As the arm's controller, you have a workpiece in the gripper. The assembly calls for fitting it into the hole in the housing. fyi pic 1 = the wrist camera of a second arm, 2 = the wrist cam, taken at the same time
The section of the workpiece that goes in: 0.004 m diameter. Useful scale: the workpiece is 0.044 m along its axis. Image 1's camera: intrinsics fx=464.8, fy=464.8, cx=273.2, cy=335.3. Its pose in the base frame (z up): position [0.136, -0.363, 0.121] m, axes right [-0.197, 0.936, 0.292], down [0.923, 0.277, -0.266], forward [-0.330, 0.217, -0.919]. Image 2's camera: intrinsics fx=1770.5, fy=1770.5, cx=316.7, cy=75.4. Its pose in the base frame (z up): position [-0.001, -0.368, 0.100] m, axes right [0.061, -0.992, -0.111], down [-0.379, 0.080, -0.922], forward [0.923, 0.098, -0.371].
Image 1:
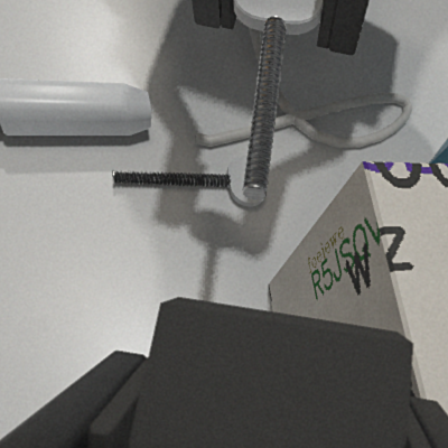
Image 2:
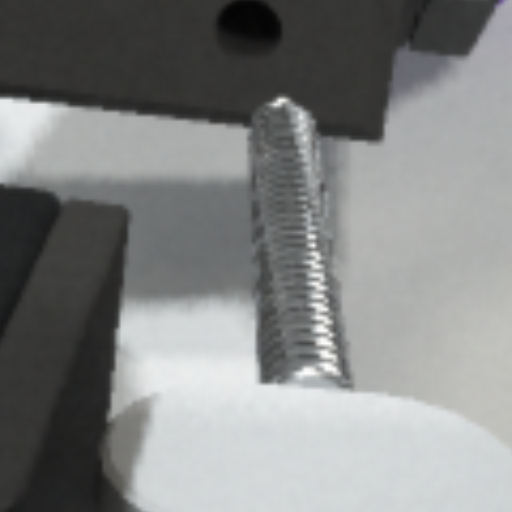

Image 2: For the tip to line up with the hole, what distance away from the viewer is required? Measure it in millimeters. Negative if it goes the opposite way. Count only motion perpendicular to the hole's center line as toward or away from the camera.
+0.7
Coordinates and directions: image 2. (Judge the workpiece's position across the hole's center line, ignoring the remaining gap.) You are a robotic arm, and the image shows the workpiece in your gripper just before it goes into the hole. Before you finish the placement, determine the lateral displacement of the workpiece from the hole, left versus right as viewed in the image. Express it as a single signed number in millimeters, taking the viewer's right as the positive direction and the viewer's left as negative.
+2.7 mm
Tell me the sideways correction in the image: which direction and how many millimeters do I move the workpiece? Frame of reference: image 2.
Left, 2.7 mm
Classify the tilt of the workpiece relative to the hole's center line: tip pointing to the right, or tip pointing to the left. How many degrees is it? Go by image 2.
3° left
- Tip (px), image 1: [254, 194]
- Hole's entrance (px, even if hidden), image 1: [248, 329]
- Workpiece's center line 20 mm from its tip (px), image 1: [267, 88]
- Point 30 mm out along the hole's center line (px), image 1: [278, 154]
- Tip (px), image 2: [281, 130]
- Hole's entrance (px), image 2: [248, 30]
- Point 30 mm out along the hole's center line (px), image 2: [228, 192]
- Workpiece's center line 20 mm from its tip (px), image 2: [295, 275]
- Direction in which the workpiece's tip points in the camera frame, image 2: [-0.05, -0.31, 0.95]
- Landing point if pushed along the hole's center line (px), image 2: [287, 23]
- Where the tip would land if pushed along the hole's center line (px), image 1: [230, 324]
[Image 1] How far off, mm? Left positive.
2.7 mm
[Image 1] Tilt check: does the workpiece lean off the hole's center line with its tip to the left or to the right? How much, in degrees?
3° right
